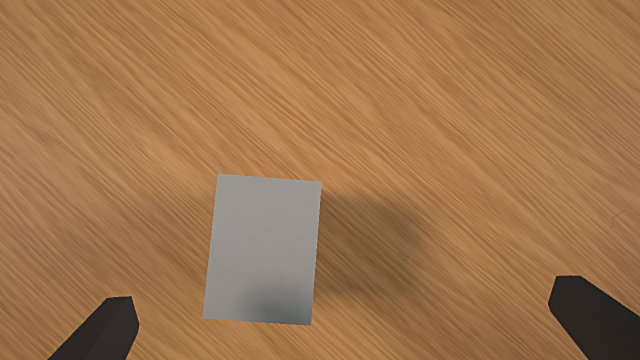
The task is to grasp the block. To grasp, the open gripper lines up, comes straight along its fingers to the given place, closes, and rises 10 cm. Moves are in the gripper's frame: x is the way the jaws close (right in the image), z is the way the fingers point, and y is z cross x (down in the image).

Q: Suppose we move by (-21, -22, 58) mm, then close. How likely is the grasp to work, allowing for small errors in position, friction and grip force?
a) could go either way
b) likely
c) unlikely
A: c

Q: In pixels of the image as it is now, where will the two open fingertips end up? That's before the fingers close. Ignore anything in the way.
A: (128, 147) and (413, 139)

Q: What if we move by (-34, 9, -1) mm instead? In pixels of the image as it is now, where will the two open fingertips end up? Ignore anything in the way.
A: (0, 348) and (418, 326)

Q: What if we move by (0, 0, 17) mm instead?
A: (159, 267) and (516, 252)
